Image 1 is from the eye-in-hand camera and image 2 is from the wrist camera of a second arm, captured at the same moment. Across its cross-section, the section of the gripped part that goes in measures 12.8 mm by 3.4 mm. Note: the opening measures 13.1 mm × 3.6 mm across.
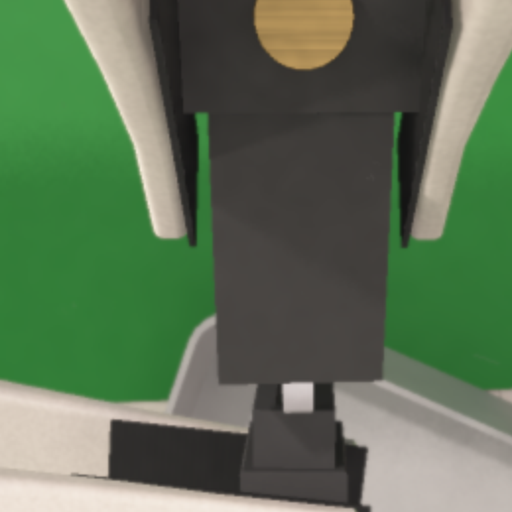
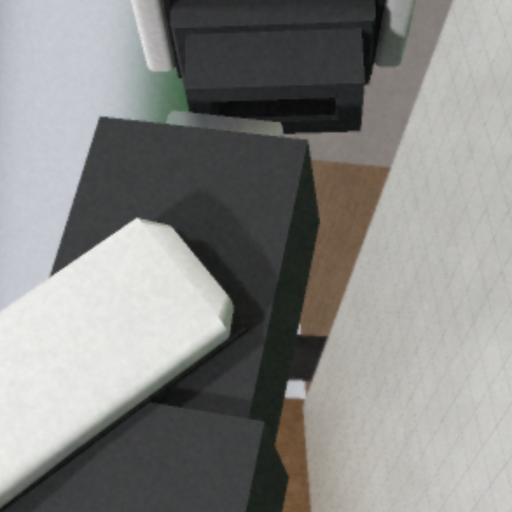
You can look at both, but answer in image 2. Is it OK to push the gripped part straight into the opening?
No. Swing the gripped part's rear end 12 deg right, pivoting on its tip. Turn it 4 deg clockwise, as seen from its rear end. Shift the gripped part 5.3 mm right. Then slide it straight in.

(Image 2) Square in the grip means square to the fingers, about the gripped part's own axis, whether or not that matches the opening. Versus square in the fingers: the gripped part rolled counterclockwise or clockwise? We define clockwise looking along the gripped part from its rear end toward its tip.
Counterclockwise

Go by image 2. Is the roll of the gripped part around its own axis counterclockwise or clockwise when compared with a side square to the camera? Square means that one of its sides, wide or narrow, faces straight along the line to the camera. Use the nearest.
Counterclockwise
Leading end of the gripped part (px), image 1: (295, 388)
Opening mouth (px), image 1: (295, 389)
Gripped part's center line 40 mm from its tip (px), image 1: (295, 33)
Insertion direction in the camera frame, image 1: [-0.01, 0.94, 0.33]
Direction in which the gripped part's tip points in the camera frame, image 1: [-0.02, 0.85, 0.52]
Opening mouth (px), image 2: (276, 111)
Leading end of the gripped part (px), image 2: (228, 124)
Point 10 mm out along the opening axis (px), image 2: (277, 190)
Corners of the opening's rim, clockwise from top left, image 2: (215, 104), (335, 99), (334, 118), (218, 122)
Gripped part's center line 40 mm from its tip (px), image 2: (138, 479)
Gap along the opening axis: 1.4 mm
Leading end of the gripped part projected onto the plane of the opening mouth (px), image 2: (228, 113)
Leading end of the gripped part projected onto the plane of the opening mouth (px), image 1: (295, 400)

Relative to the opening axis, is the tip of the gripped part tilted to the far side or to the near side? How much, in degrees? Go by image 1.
Far side, 12 deg

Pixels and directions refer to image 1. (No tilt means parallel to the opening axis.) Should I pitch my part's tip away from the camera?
No.
